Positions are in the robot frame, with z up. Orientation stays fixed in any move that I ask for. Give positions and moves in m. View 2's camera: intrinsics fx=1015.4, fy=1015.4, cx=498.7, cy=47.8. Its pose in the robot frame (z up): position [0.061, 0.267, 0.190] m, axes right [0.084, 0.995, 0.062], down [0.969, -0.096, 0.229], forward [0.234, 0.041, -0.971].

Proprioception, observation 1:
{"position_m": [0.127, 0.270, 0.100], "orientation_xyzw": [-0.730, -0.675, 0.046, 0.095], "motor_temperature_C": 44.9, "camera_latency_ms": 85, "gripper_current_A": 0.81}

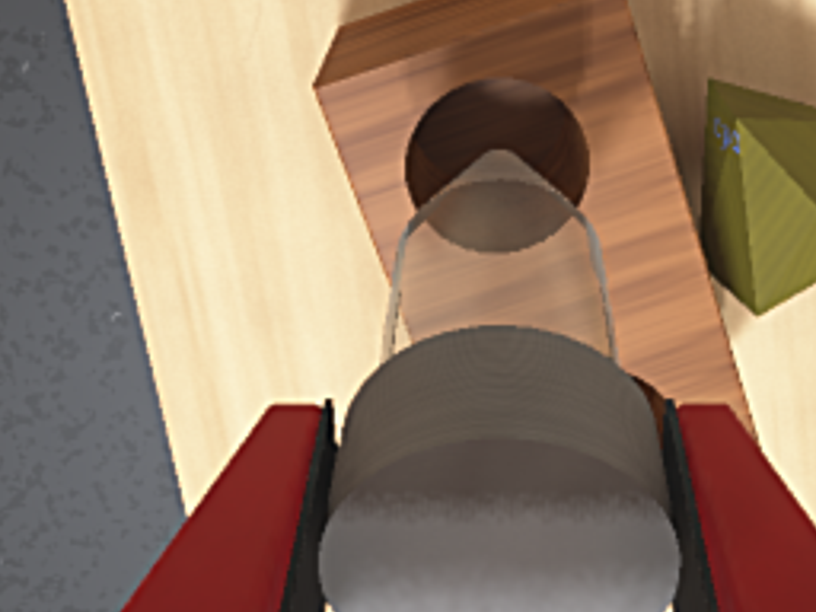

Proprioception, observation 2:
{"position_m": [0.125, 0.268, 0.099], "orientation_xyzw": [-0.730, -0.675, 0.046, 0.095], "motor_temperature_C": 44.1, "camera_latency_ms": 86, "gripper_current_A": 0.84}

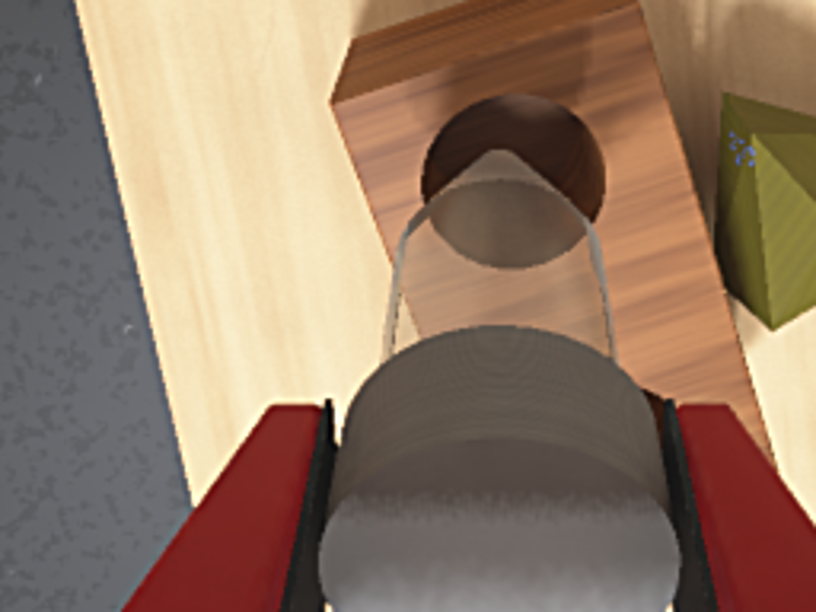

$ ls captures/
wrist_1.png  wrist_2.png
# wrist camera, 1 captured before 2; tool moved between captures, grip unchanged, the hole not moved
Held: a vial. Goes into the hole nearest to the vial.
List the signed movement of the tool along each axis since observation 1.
[-0.002, -0.002, -0.001]
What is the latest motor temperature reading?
44.1 C
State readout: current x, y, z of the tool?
[0.125, 0.268, 0.099]
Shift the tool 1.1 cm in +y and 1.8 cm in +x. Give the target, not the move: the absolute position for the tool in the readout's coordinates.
[0.143, 0.279, 0.099]
